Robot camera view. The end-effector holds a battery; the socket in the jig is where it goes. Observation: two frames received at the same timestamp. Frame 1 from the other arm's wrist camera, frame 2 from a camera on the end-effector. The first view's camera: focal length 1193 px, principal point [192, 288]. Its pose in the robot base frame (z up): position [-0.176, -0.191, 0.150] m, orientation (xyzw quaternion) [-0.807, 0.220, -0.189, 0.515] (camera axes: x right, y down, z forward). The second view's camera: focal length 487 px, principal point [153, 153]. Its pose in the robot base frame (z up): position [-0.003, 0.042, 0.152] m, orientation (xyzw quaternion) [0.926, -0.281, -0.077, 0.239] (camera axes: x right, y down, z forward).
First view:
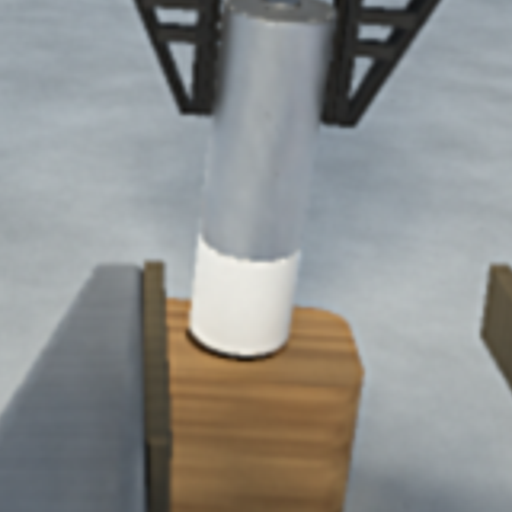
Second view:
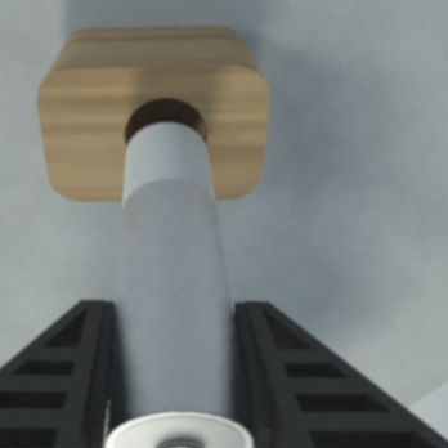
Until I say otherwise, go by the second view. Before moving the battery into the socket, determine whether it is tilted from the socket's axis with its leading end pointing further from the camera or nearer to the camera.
Nearer

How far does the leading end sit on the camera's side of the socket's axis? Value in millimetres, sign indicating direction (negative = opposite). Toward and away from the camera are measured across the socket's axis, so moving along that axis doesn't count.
-3.6

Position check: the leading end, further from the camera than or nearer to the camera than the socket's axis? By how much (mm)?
3.6 mm further

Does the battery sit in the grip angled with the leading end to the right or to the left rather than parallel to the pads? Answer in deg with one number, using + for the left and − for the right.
1

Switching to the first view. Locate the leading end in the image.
[239, 328]

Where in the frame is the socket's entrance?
[236, 337]

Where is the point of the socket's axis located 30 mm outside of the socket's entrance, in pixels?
[249, 207]

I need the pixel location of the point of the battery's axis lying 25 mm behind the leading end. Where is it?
[252, 223]

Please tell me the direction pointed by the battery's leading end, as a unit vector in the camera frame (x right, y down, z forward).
[-0.09, 0.86, 0.51]

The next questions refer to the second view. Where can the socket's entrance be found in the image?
[166, 136]

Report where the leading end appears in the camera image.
[166, 156]

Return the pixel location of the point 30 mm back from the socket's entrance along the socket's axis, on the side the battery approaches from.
[168, 202]

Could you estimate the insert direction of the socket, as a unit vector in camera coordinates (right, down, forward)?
[0.01, -0.49, 0.87]

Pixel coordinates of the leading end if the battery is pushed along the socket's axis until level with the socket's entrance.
[166, 148]

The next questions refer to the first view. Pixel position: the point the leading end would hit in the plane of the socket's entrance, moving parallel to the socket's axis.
[237, 345]
